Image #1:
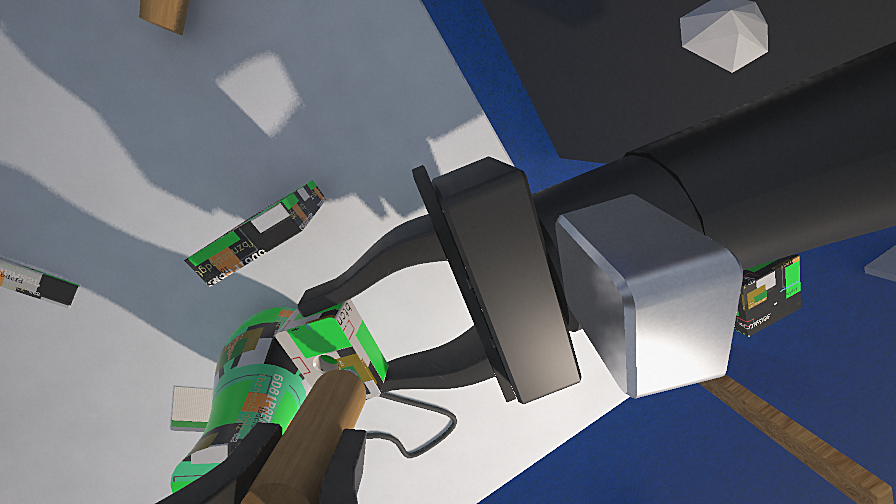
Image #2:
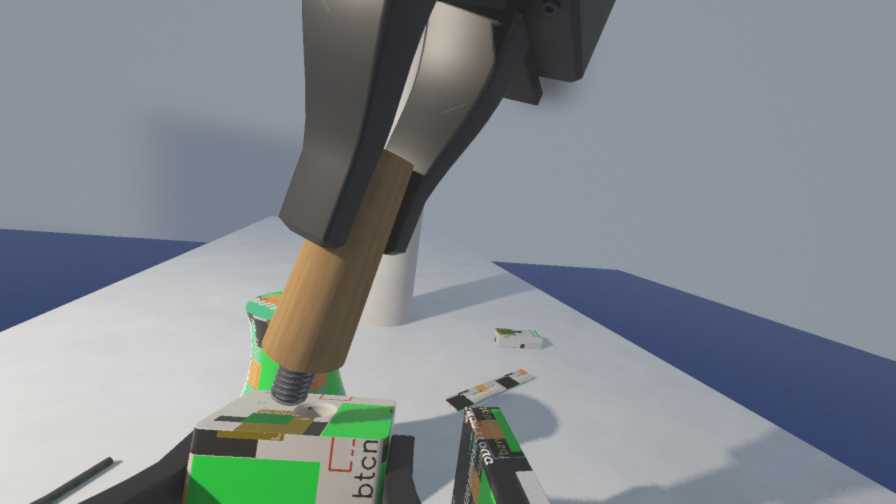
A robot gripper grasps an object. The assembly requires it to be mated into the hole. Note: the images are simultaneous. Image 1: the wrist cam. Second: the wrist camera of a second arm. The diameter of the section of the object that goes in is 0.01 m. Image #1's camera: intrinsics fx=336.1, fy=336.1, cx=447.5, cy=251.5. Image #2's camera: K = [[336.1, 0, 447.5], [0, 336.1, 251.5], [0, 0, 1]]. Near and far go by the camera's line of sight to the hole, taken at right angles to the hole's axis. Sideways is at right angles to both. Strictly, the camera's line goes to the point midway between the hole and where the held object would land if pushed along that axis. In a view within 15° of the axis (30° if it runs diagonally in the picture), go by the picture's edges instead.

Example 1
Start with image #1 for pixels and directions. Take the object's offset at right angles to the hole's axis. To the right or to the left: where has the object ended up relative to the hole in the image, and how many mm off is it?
To the right, 11.5 mm
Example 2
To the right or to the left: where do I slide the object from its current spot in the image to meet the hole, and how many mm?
To the left, 11.5 mm
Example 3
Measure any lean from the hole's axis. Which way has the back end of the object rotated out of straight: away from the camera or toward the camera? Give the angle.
Toward the camera, 20°
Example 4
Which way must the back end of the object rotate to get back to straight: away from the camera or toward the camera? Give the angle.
Away from the camera, 20°
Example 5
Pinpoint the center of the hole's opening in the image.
(326, 365)
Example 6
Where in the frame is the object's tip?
(347, 379)
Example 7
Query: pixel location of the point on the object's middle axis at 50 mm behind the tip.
(306, 458)
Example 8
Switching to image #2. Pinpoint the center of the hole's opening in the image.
(315, 409)
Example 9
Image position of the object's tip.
(288, 395)
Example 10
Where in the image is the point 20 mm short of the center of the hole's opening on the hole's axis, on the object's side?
(324, 342)
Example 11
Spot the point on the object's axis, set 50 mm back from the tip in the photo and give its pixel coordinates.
(353, 224)
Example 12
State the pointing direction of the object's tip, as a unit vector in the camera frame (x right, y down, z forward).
[-0.38, 0.92, 0.09]
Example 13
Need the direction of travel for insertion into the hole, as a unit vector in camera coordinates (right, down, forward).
[-0.09, 0.99, -0.11]
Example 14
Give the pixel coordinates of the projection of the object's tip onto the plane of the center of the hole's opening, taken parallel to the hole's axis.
(284, 424)
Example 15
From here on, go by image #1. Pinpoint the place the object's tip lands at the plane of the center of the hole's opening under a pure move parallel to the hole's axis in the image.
(352, 366)
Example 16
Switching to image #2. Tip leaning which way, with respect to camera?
Away from the camera.
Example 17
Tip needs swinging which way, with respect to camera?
Toward the camera.
